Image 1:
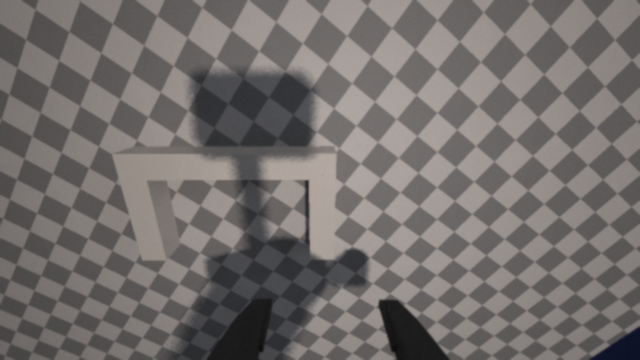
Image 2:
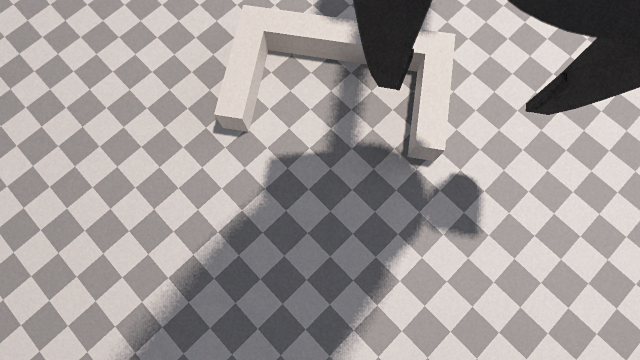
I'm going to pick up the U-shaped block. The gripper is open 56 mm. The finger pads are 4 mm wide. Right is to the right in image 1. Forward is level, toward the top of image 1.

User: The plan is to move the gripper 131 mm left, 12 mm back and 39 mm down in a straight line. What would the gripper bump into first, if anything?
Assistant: Nothing
